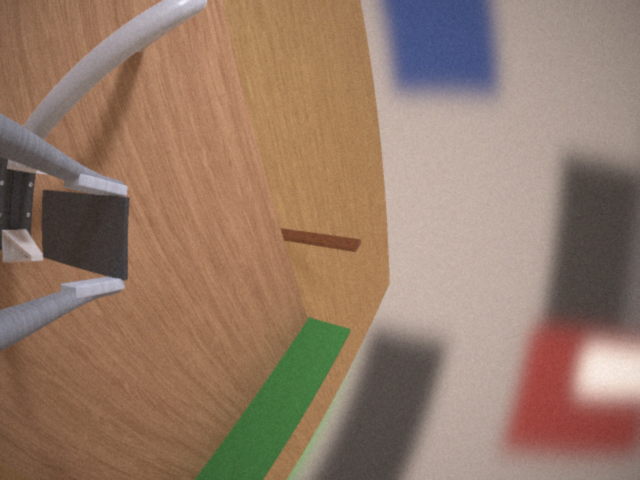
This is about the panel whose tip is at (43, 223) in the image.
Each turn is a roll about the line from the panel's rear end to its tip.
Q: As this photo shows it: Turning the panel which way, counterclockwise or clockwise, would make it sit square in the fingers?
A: Clockwise
